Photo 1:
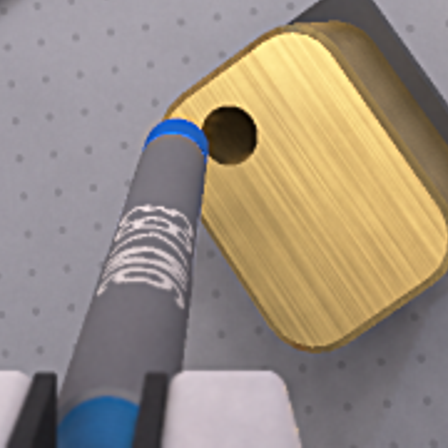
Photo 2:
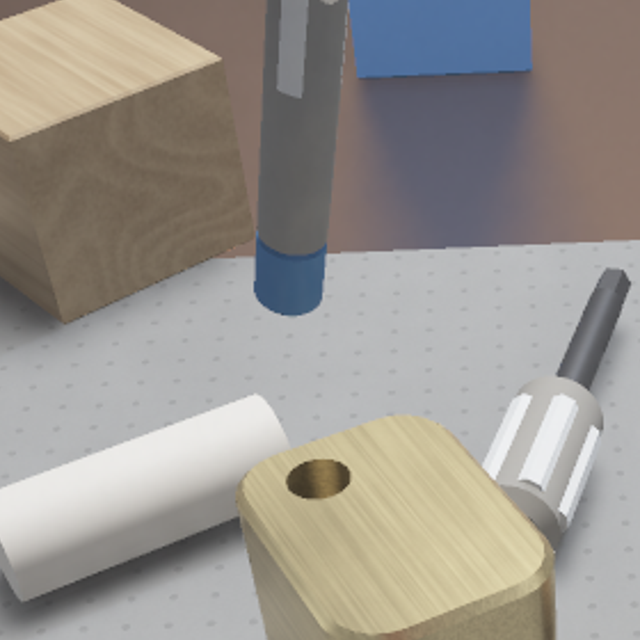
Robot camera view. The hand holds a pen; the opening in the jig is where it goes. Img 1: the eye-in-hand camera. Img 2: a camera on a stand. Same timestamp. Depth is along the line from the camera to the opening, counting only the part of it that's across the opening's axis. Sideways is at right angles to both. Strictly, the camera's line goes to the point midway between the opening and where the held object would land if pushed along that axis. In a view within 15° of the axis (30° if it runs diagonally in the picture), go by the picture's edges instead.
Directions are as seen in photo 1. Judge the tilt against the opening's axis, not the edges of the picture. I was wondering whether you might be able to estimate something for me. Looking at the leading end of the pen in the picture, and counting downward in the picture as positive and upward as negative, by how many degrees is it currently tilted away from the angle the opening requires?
-11°
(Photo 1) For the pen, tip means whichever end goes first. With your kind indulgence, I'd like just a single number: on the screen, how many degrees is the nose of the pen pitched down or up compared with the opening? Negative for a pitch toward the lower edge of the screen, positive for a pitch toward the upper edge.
+11°
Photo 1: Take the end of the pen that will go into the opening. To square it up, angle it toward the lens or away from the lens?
Toward the lens
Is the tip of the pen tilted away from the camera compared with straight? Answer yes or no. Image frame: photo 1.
yes
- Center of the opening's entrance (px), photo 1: (229, 135)
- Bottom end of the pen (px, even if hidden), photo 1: (176, 148)
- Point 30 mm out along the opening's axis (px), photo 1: (180, 155)
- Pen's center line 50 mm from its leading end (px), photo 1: (152, 255)
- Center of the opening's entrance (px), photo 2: (318, 478)
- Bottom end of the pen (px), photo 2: (287, 297)
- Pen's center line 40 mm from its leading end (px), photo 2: (305, 35)
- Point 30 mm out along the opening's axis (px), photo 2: (289, 308)
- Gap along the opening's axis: 31.1 mm
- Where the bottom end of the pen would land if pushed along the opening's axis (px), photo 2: (318, 474)
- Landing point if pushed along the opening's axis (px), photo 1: (227, 129)
